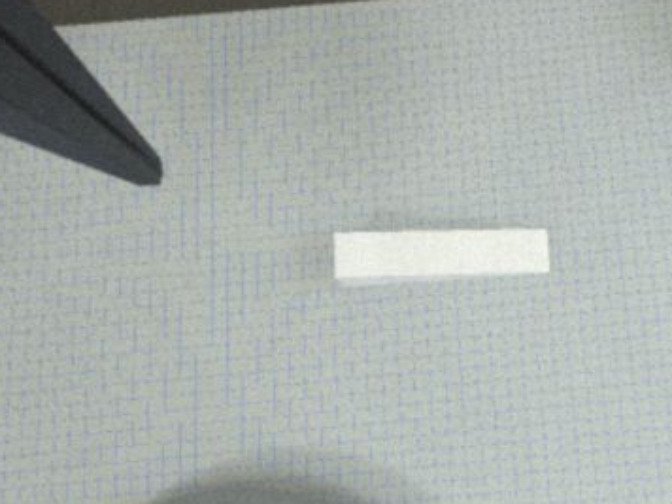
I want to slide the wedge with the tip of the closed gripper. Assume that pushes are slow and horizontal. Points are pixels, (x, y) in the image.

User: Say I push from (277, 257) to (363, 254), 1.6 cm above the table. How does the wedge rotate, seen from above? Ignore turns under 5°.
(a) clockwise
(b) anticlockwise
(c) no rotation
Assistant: c
